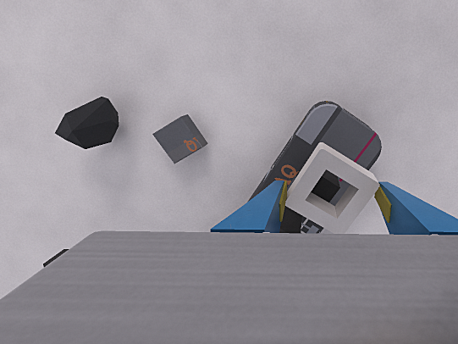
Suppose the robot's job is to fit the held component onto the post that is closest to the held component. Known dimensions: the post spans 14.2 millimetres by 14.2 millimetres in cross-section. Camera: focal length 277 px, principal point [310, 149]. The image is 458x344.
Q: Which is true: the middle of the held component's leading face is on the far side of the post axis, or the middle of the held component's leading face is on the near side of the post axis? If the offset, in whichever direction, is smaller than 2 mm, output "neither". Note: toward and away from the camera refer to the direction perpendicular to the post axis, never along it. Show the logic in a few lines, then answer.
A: Leading end at [329, 183], post at [316, 192]
Gap along the axis ≈ 0.1 mm
Pushed straight on, it lands at [329, 183]
Its miss has a component of 7.0 px to the near side
Scale that way ≈ 2.23 px/mm
Offset = 7.0 / 2.23 = 3.1 mm
Answer: near side

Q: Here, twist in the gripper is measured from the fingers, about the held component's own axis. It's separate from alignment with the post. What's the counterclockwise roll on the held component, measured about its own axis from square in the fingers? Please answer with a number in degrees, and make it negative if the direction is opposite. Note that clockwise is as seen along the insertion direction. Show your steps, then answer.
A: Across its leading end, its midline runs from [302, 167] to [356, 199]
Square in the fingers, that would run from [297, 183] to [362, 184]
So it's rolled about 32° clockwise
Answer: -32
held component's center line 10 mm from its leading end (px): [331, 194]
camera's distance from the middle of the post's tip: 11.7 cm
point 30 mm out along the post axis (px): [318, 231]
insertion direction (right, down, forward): [0.00, -0.26, 0.96]
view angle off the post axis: 24°
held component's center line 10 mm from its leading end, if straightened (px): [331, 194]
